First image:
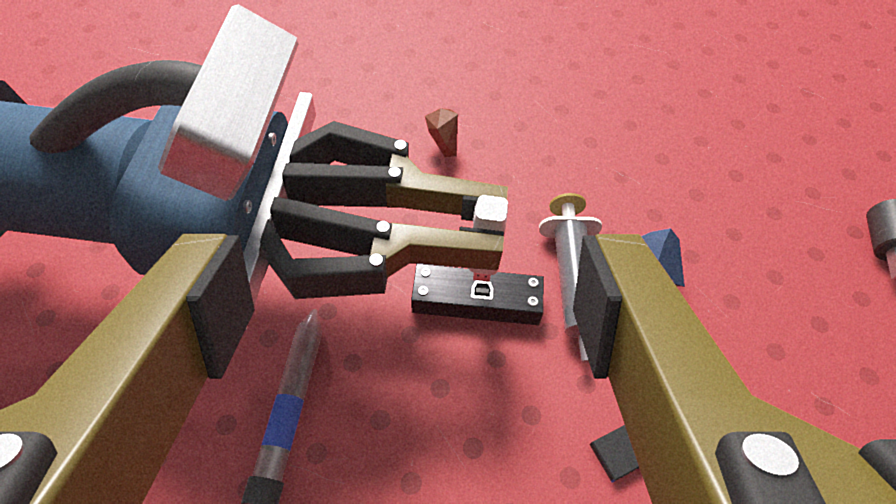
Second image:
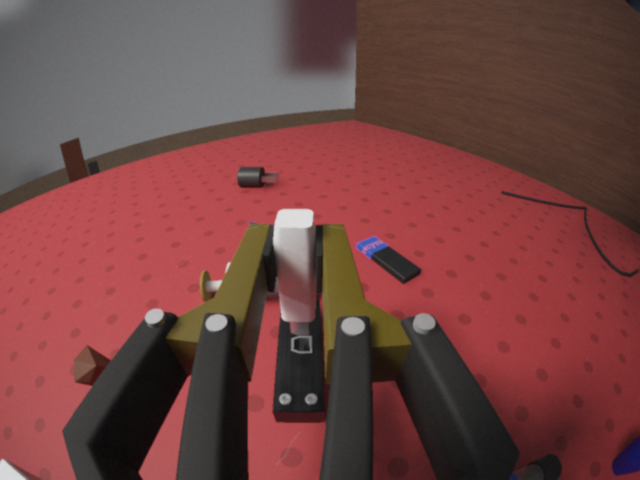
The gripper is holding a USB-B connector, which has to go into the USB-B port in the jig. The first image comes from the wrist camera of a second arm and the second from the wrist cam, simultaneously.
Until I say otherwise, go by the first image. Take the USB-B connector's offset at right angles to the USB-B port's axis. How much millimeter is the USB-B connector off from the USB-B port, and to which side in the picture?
1.3 mm to the left
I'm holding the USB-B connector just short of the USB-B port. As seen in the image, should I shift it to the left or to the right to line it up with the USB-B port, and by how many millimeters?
To the right, 1.3 mm
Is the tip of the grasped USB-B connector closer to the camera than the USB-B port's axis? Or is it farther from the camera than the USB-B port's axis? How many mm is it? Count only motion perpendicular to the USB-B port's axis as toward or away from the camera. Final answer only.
0.0 mm
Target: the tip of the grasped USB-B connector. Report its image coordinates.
(482, 275)
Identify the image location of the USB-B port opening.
(482, 289)
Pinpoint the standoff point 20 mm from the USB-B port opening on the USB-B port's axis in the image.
(485, 269)
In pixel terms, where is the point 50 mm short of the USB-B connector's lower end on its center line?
(491, 213)
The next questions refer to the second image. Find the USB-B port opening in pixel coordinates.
(301, 344)
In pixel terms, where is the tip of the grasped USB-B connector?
(300, 328)
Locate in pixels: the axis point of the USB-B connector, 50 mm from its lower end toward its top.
(294, 228)
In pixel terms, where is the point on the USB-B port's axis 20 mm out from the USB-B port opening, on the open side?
(299, 317)
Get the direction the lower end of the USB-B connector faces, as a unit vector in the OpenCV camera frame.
[0.00, 0.85, 0.53]
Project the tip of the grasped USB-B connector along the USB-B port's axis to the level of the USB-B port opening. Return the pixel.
(301, 346)
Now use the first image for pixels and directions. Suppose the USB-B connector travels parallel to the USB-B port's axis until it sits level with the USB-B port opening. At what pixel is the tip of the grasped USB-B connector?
(479, 289)
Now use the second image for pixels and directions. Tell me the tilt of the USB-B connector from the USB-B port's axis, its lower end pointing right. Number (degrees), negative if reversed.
0
